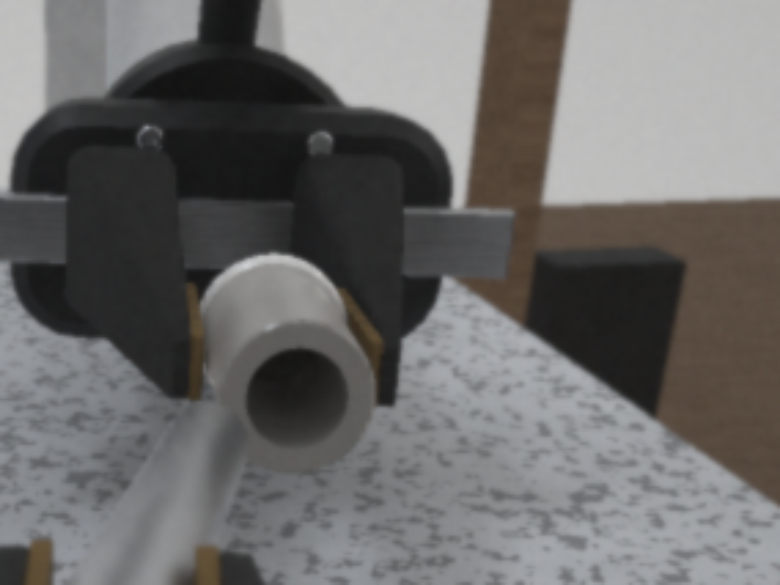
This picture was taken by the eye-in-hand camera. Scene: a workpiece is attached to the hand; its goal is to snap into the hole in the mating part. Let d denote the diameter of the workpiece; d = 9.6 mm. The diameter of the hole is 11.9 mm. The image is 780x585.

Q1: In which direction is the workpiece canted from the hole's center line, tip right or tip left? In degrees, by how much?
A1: 7° right

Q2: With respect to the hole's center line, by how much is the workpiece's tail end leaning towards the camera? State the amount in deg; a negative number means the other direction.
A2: +6

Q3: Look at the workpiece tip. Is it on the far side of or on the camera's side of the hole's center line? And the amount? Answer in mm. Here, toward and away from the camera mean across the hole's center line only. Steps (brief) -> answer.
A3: Tip at [207, 445], hole at [296, 399]
Gap along the axis ≈ 6.2 mm
Pushed straight in, it lands at [204, 430]
Its miss has a component of 4.8 px away from the camera
Scale that way ≈ 8.34 px/mm
Offset = 4.8 / 8.34 = 0.6 mm
=> 0.6 mm to the far side

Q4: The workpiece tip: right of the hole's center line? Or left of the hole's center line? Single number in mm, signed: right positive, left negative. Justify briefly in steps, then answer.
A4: Tip at [207, 445], hole at [296, 399]
Gap along the axis ≈ 6.2 mm
Pushed straight in, it lands at [204, 430]
Its miss has a component of 97.1 px left
Scale that way ≈ 8.65 px/mm
Offset = 97.1 / 8.65 = 11.2 mm
=> -11.2
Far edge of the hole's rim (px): [309, 446]
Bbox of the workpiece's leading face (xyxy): [165, 402, 249, 486]
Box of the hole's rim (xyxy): [245, 348, 348, 448]
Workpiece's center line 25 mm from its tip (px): [180, 499]
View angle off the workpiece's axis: 13°
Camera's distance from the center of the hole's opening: 16.8 cm
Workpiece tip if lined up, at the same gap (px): [302, 412]
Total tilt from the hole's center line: 9°
